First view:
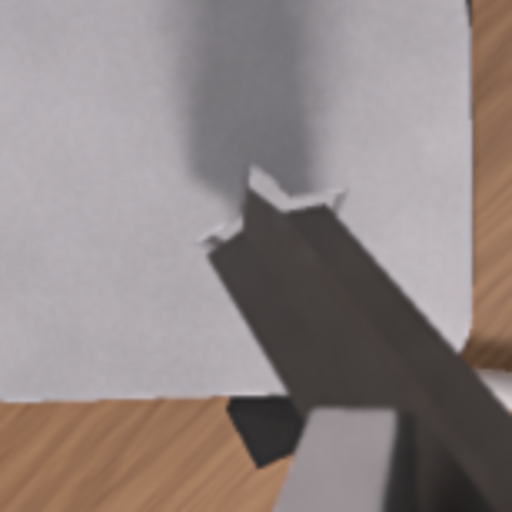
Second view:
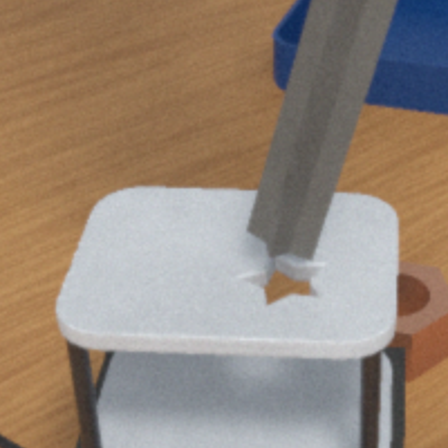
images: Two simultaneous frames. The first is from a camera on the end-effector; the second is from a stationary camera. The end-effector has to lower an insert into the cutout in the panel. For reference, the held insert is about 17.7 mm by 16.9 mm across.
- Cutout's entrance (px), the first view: [280, 240]
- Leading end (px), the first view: [273, 248]
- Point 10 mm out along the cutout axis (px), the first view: [277, 263]
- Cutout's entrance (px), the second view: [285, 278]
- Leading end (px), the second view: [283, 240]
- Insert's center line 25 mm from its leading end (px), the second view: [309, 154]
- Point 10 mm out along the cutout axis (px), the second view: [284, 244]
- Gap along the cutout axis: 9.7 mm
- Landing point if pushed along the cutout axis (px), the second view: [284, 272]
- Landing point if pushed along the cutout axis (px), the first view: [276, 225]

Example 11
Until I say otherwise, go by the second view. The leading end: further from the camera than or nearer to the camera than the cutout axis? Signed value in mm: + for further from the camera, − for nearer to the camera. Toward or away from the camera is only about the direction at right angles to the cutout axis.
2.2

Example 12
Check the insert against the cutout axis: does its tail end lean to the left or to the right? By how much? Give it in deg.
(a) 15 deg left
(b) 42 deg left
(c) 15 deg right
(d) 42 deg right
c

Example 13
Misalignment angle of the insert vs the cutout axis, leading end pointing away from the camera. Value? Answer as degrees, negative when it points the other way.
1

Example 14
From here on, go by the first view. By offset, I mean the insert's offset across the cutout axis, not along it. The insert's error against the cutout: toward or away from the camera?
Toward
